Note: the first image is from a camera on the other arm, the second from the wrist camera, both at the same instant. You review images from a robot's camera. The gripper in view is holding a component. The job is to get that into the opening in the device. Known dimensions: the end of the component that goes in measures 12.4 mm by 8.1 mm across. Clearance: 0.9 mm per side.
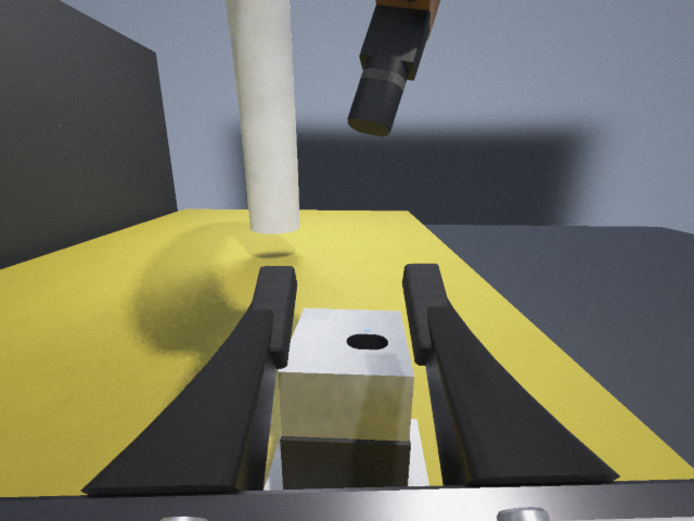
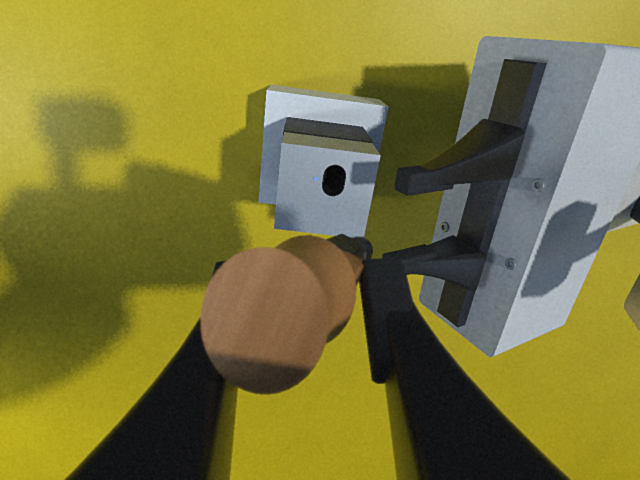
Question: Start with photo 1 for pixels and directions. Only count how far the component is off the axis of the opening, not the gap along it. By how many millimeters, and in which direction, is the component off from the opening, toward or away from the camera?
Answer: 2 mm toward the camera
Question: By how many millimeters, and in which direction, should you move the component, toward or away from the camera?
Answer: 2 mm away from the camera
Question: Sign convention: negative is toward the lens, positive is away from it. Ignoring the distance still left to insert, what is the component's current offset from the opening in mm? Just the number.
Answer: -2
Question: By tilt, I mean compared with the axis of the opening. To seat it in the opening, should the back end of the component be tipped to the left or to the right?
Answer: left
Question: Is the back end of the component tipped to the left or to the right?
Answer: right
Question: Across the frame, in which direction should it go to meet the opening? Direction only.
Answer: right
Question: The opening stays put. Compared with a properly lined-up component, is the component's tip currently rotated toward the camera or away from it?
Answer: The tip is rotated 22° toward the camera.
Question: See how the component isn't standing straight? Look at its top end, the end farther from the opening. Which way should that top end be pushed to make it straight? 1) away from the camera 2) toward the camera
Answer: 2
